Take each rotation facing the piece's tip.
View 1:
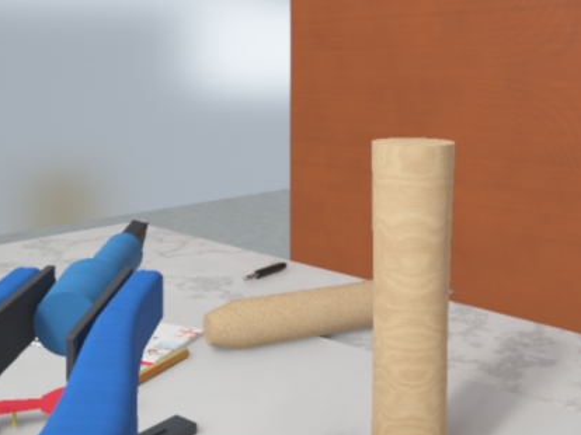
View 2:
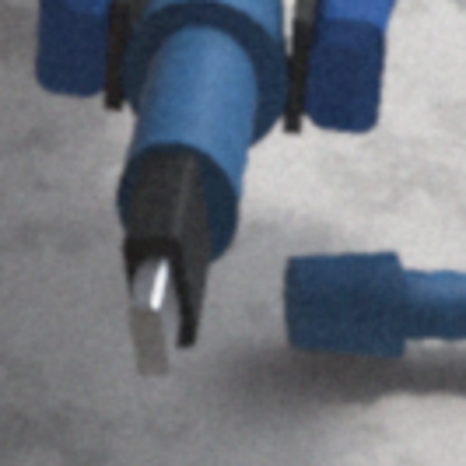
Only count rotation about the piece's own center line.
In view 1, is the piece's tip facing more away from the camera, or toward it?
away

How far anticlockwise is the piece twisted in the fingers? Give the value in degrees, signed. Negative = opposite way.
+13
